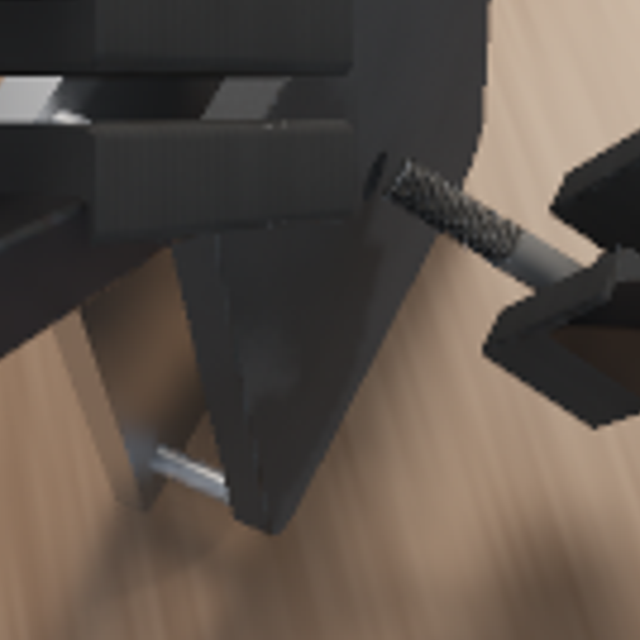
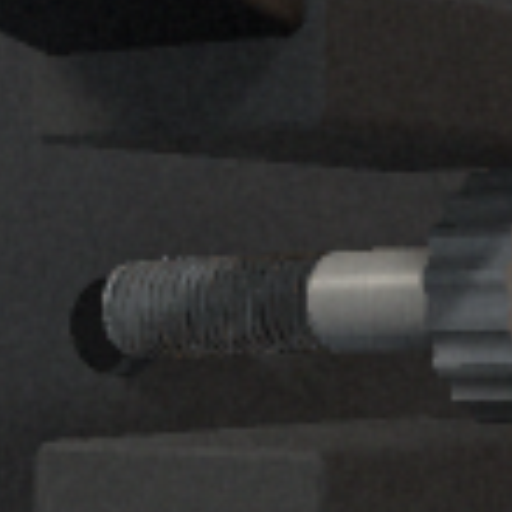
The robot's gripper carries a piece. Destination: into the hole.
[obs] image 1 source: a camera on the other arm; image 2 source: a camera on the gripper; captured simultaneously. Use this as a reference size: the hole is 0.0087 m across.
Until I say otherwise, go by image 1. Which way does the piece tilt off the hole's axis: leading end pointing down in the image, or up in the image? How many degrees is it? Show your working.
Leading end at [395, 176]
30 mm back along its center line: [551, 274]
If it were straight, that would be at [572, 245]
The difference has a component of 34.7 px down in the image
At about 6.34 px/mm, that's 34.7 / 6.34 = 5.5 mm
Its tail end leans asin(5.5 / 30) = 11° that way, so its leading end points up in the image
=> Up, 11°
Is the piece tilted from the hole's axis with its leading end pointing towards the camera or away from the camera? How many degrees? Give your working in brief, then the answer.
If it were straight, the piece would be seen about 77° from end-on
It's seen about 100° from end-on
Its tail end leans 100 - 77 = 23° away from the camera, so its leading end points towards the camera
=> Towards, 23°
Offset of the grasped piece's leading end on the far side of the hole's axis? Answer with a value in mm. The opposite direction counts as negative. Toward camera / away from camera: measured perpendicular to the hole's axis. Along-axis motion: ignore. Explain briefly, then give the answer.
Image 1: leading end at [395, 176], hole at [374, 176]
Image 2: leading end at [133, 308], hole at [119, 325]
Let g be the gap along the axis, d the offset away from image 1's camera, and s the offset downward in image 1
s ≈ -1.2 mm
In image 1 it looks 3.0 mm out along the axis: 0.97 g + 0.23 d = 3.0
In image 2 it looks 1.1 mm out along the axis: 0.35 g + 0.82 d + 0.45 s = 1.1
Solving: g = 2.9 mm, d = 0.8 mm
=> 0.8
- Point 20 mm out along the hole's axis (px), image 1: [490, 221]
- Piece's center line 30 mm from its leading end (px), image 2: [424, 299]
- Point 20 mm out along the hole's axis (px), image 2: [213, 326]
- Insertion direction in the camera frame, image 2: [-0.50, 0.00, 0.86]
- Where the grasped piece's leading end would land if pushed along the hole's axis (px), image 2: [120, 309]
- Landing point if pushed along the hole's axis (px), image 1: [378, 170]
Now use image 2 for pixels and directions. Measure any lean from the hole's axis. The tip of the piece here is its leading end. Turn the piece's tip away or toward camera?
away
